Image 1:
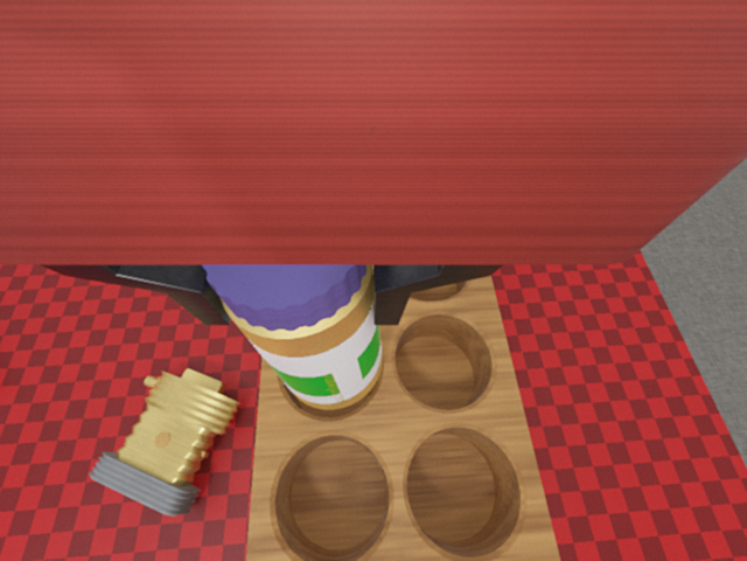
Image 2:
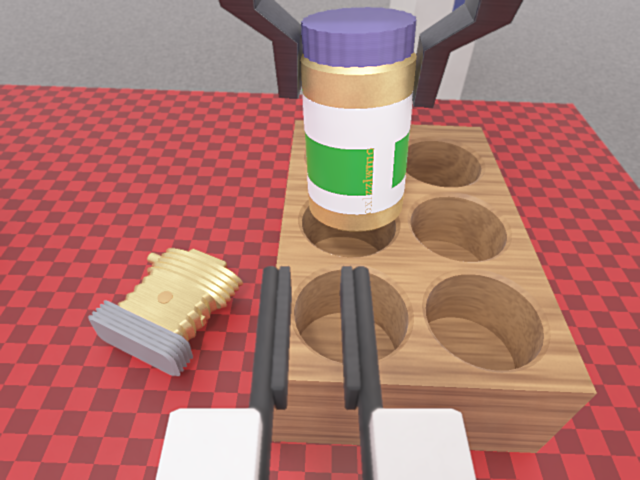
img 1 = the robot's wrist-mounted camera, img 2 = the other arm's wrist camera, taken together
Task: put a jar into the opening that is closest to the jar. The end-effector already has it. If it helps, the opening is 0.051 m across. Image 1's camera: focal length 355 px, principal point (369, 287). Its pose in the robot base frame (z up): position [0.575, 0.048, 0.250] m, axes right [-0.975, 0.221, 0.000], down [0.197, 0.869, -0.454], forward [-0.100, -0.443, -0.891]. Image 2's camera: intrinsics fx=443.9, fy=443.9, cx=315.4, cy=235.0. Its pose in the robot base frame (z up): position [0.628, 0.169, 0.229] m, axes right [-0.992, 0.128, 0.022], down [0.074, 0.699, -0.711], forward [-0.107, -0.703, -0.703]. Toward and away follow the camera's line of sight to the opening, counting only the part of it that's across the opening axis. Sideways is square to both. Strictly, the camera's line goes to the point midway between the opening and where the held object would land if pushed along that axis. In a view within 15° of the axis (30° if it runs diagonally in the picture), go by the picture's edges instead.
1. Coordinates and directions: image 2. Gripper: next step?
Swing the jar's back end 5° right and 6° towards the camera, pivoting on its lower end. Move the jar 2.5 mm left. Then slide it straight in.
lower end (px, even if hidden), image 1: (333, 360)
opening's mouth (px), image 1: (330, 364)
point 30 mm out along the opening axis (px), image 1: (324, 347)
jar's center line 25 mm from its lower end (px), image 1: (324, 338)
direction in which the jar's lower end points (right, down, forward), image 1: [0.07, 0.55, 0.83]
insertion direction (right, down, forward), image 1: [0.00, 0.45, 0.89]
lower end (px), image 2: (355, 206)
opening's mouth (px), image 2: (349, 219)
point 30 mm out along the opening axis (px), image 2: (353, 174)
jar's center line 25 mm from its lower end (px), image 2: (356, 163)
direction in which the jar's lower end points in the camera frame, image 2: [0.04, 0.79, 0.61]
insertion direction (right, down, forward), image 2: [-0.02, 0.71, 0.70]
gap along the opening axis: 10.7 mm
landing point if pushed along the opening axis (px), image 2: (353, 221)
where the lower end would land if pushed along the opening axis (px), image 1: (335, 366)
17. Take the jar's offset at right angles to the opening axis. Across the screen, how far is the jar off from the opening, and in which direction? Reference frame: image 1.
2.1 mm to the right
